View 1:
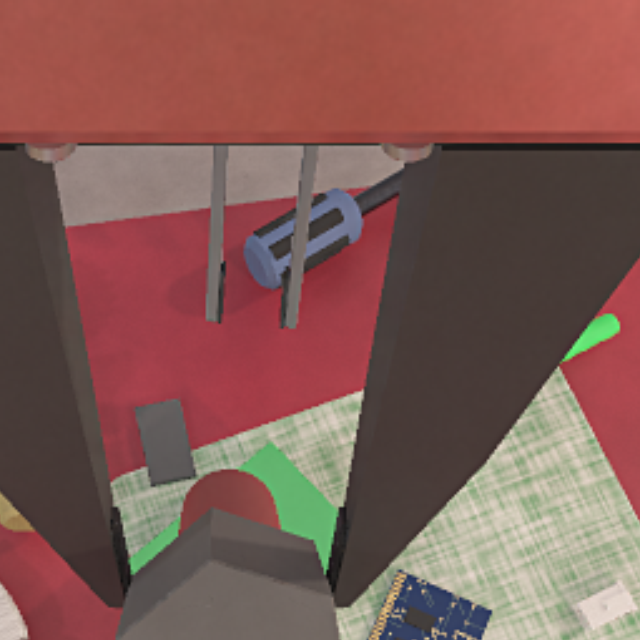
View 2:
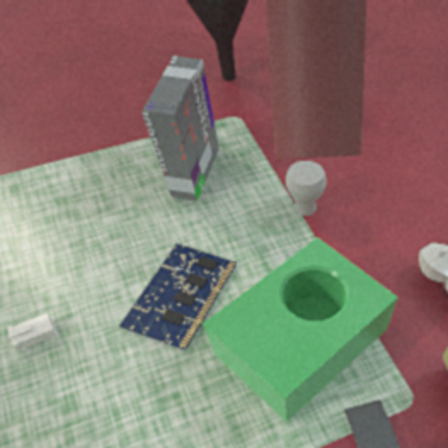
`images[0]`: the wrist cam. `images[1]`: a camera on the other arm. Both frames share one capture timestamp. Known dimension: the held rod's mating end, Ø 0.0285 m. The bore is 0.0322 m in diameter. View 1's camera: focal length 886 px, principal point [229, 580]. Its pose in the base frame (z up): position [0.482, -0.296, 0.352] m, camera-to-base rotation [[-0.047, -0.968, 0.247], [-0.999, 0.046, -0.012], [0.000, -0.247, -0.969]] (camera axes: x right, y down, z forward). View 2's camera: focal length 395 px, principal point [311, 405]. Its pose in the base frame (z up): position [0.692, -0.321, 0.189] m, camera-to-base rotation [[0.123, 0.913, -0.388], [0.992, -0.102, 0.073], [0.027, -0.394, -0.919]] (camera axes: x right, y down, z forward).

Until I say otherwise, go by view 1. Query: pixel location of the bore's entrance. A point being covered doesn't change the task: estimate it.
[225, 583]
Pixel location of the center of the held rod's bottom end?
[229, 515]
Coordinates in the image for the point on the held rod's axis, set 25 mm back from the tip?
[230, 541]
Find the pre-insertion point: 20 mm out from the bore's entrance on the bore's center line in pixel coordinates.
[225, 569]
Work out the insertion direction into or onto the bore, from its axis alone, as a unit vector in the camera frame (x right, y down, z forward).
[0.00, 0.25, 0.97]
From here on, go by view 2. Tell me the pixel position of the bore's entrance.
[314, 292]
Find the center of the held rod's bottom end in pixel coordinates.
[318, 157]
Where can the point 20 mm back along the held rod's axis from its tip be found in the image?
[317, 79]
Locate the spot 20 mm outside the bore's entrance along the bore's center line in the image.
[316, 264]
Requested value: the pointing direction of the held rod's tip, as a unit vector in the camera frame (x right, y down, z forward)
[0.03, 0.84, 0.54]
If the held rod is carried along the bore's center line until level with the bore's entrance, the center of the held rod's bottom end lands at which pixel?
[312, 296]
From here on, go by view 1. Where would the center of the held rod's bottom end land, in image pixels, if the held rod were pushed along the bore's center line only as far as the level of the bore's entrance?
[229, 576]
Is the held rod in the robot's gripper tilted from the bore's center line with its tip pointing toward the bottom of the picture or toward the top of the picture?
up
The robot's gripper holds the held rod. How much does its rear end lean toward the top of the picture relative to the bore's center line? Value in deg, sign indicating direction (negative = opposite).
-34
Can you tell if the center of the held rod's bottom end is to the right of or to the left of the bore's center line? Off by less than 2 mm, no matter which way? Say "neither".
neither
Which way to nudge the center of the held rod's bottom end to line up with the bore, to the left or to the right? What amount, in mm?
1 mm left
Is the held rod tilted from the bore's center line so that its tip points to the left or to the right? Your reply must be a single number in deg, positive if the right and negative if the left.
-1
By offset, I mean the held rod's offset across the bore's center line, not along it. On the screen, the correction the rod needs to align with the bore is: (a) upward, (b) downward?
(b) downward
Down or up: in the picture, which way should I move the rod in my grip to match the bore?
down
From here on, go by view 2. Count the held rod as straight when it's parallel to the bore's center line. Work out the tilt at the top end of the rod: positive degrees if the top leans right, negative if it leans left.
-4°
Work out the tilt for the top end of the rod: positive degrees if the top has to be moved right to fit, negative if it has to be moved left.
+4°
